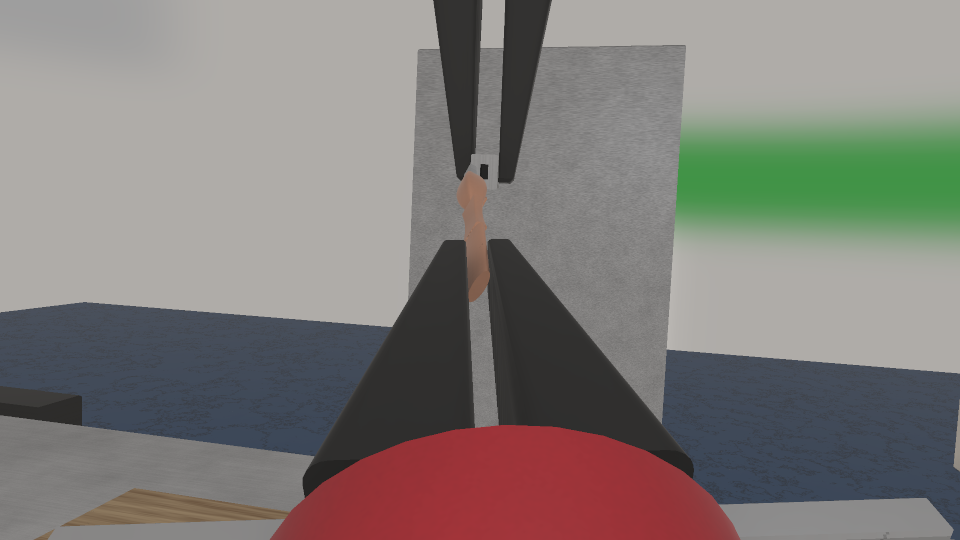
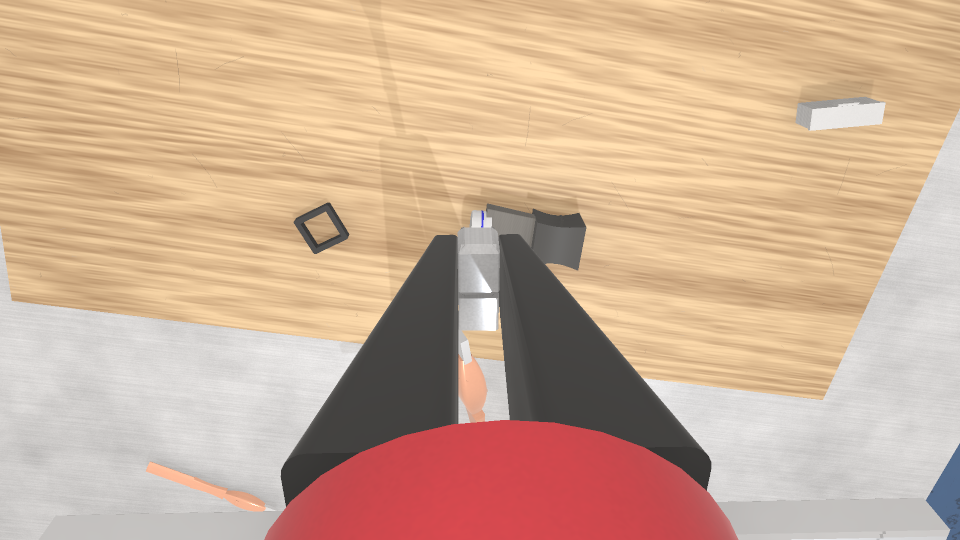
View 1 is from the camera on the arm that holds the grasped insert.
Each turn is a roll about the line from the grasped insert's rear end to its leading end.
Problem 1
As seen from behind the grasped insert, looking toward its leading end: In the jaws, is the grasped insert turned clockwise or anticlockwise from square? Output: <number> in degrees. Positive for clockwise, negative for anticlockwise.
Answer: 29.3
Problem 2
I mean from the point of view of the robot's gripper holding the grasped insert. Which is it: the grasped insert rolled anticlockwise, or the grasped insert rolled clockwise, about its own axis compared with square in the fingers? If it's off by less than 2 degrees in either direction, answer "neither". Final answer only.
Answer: Clockwise
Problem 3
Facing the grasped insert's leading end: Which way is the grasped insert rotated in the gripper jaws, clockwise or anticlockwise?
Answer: Anticlockwise
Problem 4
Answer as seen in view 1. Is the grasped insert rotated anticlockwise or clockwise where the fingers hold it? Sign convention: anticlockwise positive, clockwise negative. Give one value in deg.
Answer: -29.3
